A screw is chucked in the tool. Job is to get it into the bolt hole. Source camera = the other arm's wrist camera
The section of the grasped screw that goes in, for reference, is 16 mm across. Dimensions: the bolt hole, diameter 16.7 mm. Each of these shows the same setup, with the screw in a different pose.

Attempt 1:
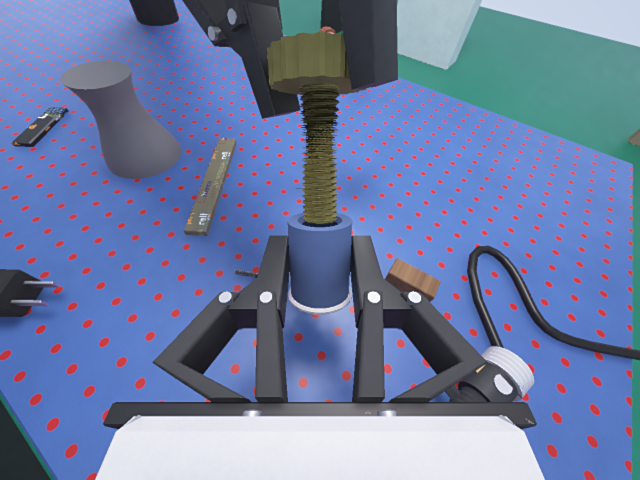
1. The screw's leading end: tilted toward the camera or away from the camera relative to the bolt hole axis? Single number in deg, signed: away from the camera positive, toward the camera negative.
-1
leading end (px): (319, 219)
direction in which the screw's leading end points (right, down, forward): [0.00, 0.94, 0.35]

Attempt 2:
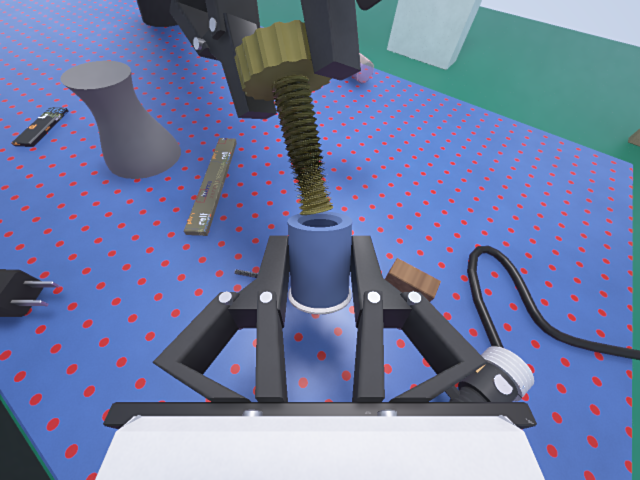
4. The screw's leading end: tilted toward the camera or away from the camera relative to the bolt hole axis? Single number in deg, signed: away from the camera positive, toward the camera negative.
-9
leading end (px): (316, 211)
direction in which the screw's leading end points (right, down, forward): [0.20, 0.96, 0.22]

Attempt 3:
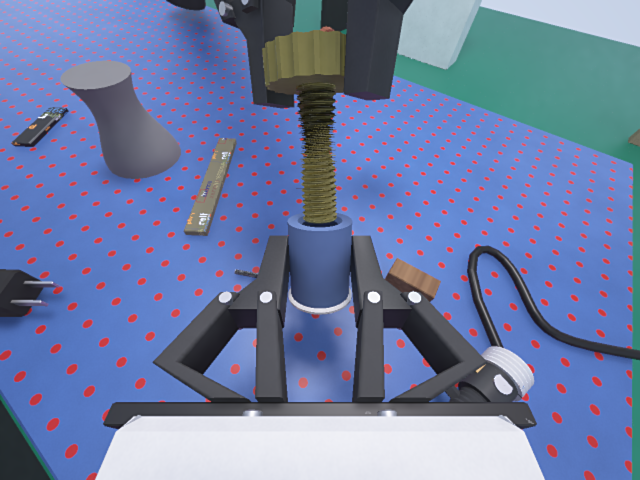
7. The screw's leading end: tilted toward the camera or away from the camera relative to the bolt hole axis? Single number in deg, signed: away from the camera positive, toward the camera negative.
-1
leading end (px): (320, 218)
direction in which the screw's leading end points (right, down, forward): [0.03, 0.94, 0.35]

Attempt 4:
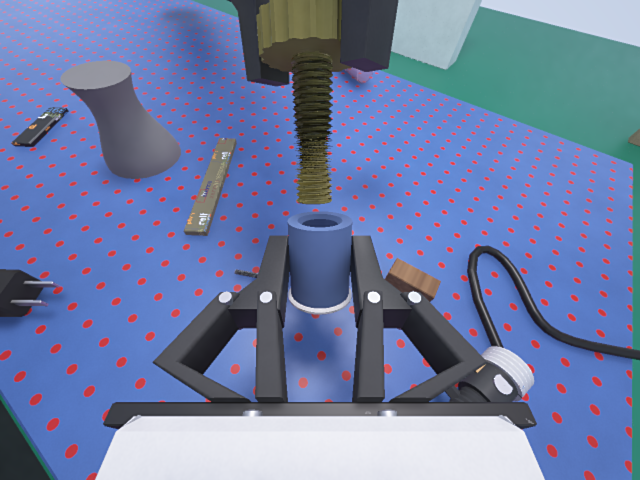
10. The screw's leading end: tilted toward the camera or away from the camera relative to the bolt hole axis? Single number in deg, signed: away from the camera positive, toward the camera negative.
-4
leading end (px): (314, 201)
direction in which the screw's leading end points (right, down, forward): [0.01, 0.95, 0.31]

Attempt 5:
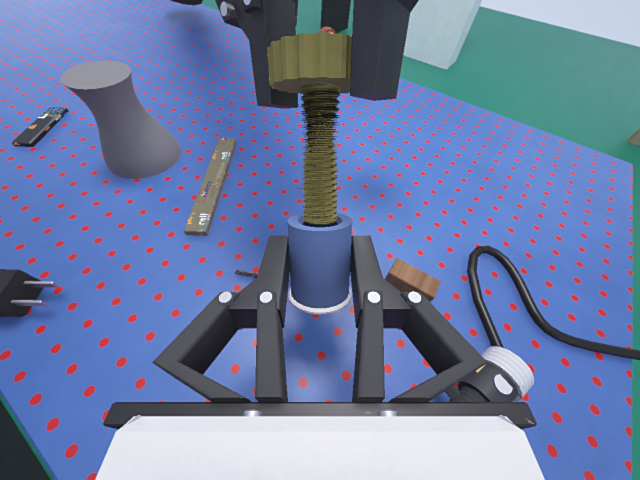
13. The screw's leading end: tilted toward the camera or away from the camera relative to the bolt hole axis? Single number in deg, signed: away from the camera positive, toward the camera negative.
0
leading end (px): (320, 219)
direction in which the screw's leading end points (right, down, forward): [0.00, 0.93, 0.38]

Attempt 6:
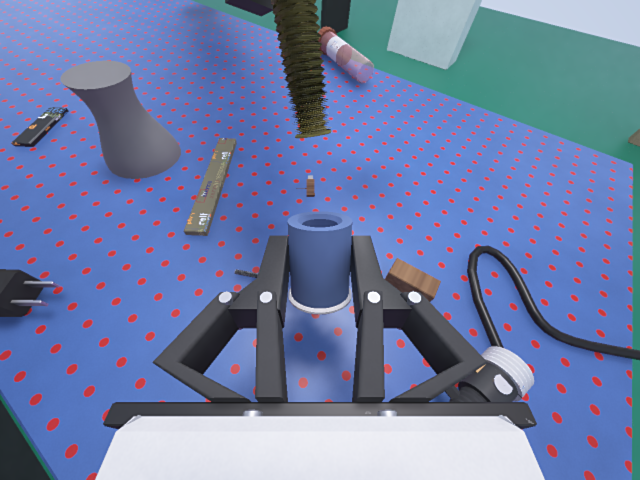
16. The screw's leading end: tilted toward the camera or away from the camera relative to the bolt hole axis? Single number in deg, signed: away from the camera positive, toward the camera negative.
3
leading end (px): (313, 135)
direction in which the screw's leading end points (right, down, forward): [0.14, 0.89, 0.43]

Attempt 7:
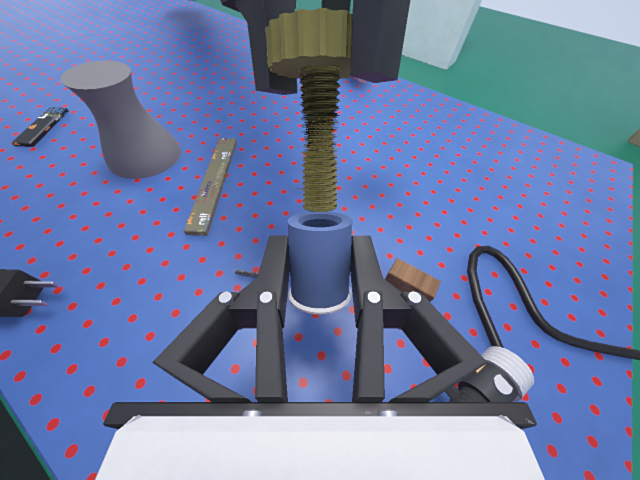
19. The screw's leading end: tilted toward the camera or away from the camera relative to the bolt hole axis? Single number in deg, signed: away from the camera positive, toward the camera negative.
0
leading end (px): (319, 207)
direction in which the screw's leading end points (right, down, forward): [0.00, 0.93, 0.37]

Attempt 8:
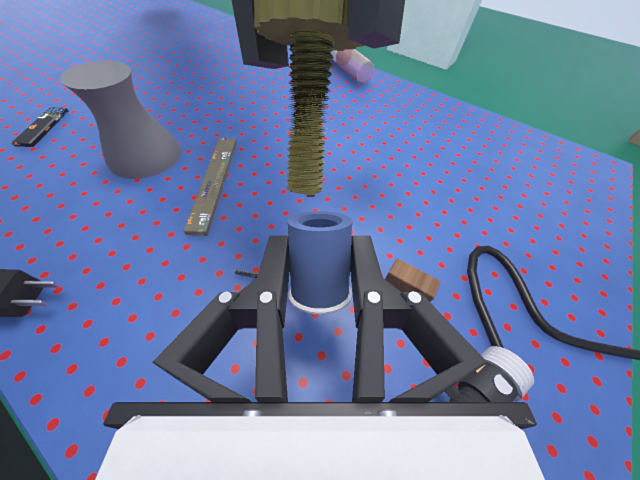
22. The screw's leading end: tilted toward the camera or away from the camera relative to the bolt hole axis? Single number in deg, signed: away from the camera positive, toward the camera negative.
4
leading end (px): (304, 189)
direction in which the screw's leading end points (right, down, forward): [-0.08, 0.90, 0.43]
